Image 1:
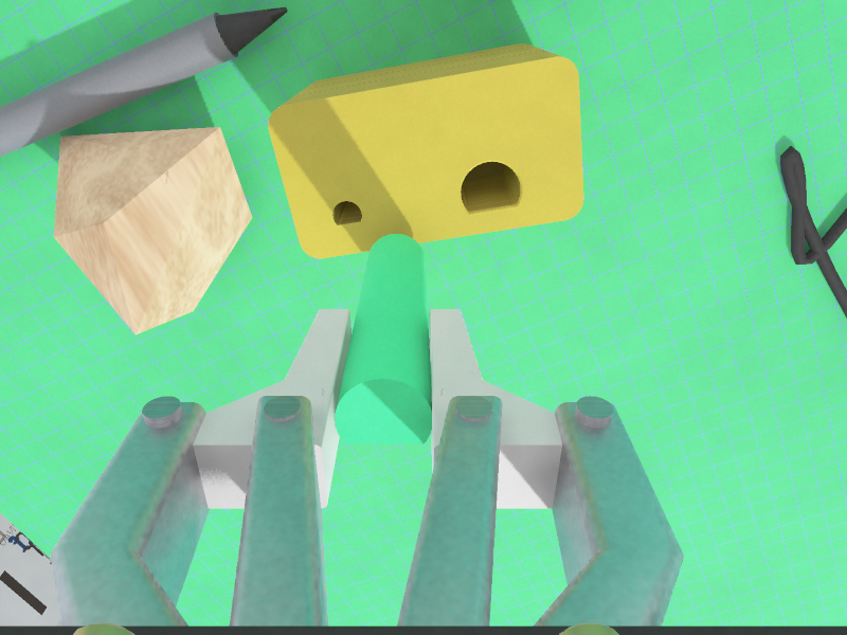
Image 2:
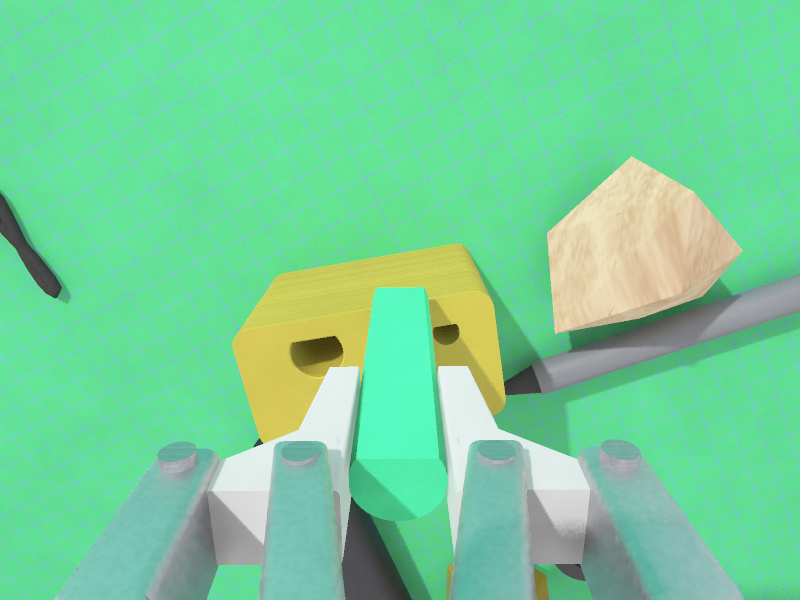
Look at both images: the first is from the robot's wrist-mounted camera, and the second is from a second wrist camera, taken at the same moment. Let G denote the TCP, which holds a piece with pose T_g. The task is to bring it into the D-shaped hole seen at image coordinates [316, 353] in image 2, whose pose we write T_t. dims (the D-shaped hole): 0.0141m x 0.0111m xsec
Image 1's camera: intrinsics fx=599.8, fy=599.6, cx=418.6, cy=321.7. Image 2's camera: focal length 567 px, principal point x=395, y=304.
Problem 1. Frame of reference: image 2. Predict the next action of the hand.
Tilt the piece's rear end 2° toward the viewer, pivoting on its leading end. Twist it 10° anticlockwise, as seen from its rear end. Shift the piece 18.9 mm to the left and 19.8 mm away from the viewer. Then guide it straight in.
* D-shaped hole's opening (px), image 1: x=490, y=192
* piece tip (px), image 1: x=396, y=261
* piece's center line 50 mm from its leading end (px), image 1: x=388, y=362
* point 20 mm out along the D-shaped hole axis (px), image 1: x=500, y=218
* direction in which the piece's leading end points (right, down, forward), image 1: [-0.01, -0.43, 0.90]
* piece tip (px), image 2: x=400, y=302
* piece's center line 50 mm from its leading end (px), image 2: x=398, y=414
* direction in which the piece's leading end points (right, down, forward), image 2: [0.01, -0.38, 0.93]
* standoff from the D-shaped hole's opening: 4.3 mm
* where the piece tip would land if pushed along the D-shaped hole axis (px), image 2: x=400, y=296
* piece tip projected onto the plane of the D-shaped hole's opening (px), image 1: x=397, y=254
